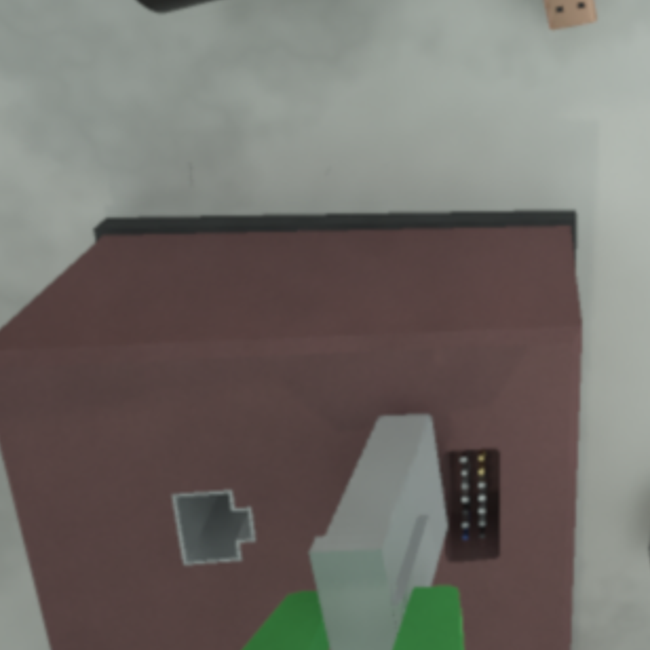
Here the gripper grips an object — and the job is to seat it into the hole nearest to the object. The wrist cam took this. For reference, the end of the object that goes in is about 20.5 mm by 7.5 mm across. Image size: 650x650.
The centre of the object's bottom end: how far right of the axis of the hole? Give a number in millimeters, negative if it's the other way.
-9
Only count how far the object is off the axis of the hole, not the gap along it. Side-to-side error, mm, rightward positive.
-9 mm
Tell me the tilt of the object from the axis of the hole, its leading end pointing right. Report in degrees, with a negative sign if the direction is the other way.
7.6
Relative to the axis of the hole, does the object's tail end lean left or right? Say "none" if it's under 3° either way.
Left
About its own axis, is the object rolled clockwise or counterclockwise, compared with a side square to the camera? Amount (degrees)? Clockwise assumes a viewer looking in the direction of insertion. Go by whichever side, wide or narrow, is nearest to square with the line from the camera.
Counterclockwise, 22.8°
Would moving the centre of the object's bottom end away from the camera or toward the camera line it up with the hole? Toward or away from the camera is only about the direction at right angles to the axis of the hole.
Away
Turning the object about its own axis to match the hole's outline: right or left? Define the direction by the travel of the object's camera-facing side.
Right
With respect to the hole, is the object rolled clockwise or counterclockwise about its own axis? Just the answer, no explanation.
Counterclockwise
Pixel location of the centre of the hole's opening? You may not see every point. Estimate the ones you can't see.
(472, 506)
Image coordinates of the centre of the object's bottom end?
(414, 473)
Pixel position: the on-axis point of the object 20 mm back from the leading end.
(367, 603)
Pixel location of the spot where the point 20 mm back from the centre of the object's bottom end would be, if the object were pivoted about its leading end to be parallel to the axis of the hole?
(390, 603)
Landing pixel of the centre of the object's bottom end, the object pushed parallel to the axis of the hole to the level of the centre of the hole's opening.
(415, 465)
